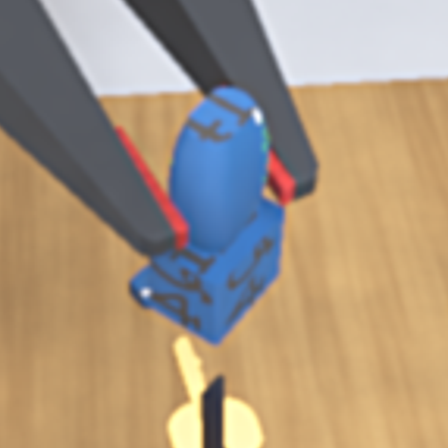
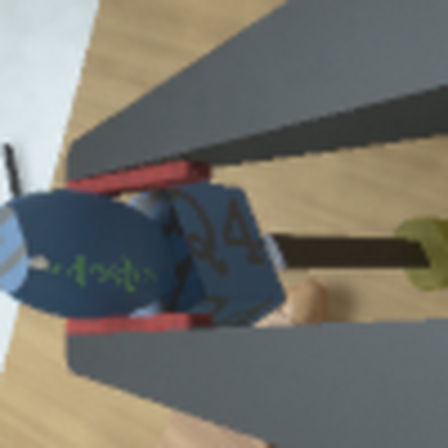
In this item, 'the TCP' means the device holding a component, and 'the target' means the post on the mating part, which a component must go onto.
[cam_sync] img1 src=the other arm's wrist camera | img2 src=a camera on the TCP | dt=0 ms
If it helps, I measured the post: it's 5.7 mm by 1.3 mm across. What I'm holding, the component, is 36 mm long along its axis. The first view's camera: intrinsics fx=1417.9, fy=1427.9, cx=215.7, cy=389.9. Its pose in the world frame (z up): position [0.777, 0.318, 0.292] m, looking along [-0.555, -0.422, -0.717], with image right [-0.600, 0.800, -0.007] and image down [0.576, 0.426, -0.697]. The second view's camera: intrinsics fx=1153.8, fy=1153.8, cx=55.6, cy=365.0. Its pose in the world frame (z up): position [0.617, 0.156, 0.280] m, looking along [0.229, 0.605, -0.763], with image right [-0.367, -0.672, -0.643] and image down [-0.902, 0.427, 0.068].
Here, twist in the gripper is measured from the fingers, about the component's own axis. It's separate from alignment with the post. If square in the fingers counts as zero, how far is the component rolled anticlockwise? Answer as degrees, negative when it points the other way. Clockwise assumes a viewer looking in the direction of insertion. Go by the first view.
+26
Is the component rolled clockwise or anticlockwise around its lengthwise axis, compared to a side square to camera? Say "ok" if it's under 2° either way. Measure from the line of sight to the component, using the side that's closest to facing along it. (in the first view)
clockwise
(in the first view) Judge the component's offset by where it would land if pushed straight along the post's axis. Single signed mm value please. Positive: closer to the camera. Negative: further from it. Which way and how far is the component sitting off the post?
-3.7
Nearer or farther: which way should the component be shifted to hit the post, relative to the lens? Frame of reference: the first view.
Nearer
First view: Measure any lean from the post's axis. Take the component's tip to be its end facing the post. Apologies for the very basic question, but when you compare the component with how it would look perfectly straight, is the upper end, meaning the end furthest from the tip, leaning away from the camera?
No
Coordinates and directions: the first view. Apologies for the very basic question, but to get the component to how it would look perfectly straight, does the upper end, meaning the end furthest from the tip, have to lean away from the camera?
Yes
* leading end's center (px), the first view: [215, 290]
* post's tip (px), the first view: [212, 385]
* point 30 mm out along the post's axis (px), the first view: [210, 231]
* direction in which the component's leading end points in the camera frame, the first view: [-0.02, 0.55, 0.84]
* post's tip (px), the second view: [274, 251]
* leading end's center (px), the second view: [232, 266]
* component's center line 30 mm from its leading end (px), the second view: [48, 252]
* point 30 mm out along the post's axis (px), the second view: [148, 249]
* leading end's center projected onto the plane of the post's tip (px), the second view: [294, 266]
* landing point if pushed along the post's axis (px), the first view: [215, 368]
